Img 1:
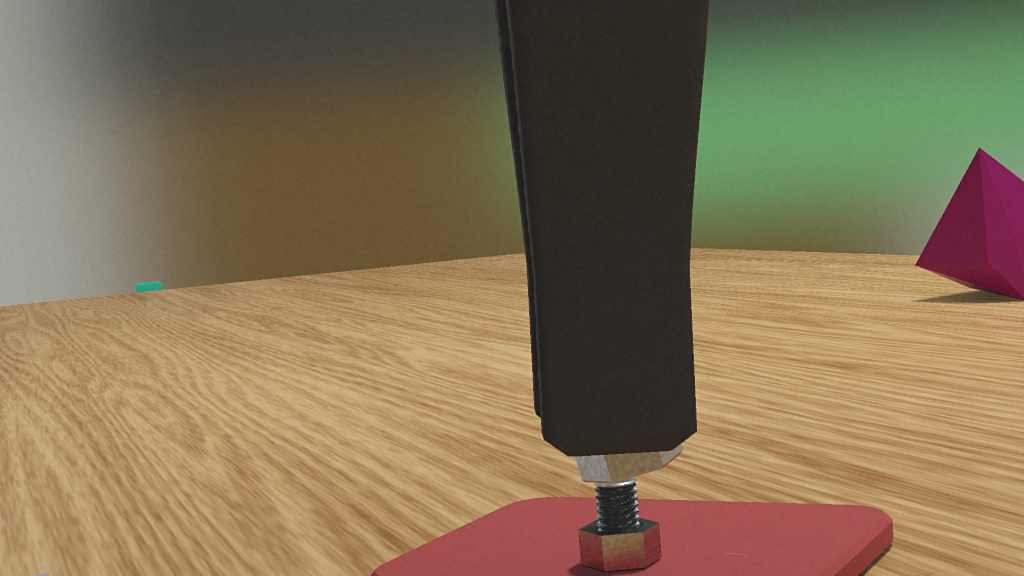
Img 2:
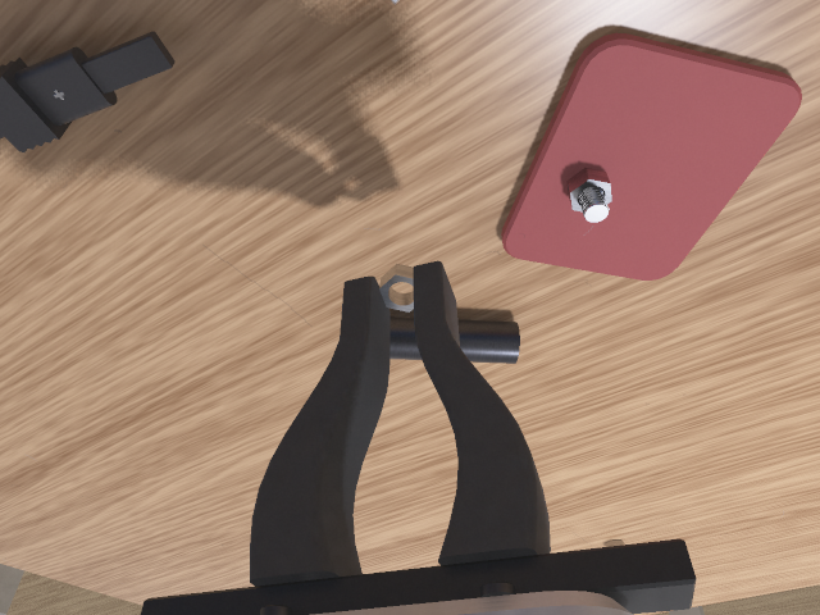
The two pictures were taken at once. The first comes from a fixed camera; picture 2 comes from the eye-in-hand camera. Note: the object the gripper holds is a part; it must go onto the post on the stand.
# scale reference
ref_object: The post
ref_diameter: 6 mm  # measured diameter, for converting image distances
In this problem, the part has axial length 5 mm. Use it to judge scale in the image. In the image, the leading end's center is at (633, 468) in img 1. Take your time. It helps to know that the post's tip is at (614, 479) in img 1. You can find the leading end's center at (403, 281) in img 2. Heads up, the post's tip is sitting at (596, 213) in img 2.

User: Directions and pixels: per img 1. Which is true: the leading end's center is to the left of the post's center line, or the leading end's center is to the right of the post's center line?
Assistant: Right
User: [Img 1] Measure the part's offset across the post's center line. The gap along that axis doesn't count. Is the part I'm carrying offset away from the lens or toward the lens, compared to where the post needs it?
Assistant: It's offset toward the lens.
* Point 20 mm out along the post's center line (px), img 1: (603, 334)
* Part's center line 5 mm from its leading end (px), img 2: (402, 293)
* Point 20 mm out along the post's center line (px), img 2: (616, 272)
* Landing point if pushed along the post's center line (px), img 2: (403, 251)
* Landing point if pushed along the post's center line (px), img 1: (641, 568)
